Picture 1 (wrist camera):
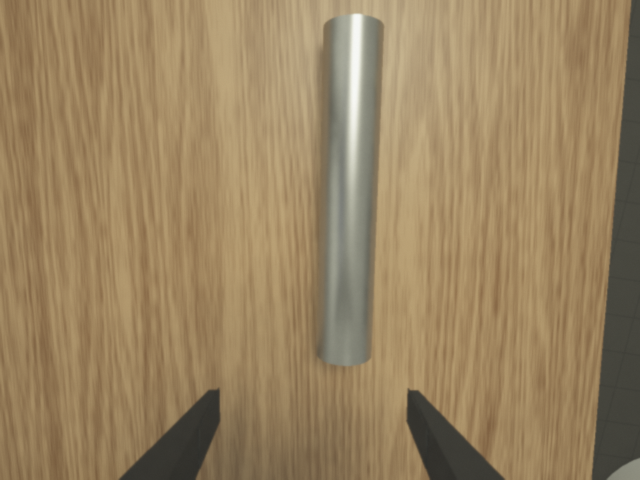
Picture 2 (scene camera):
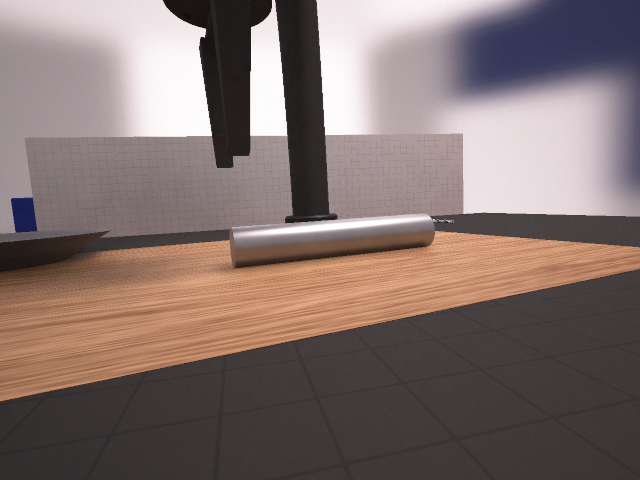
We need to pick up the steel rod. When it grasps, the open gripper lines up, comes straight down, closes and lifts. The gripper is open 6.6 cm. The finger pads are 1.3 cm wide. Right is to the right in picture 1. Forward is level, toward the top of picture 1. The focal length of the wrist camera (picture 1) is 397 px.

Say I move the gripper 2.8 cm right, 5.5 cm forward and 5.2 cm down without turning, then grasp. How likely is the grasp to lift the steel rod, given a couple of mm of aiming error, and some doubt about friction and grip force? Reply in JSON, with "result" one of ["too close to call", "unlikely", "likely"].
{"result": "unlikely"}

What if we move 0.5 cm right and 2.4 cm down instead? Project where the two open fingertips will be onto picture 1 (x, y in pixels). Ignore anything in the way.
(246, 373) and (405, 373)

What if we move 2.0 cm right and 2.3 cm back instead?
(277, 464) and (460, 464)
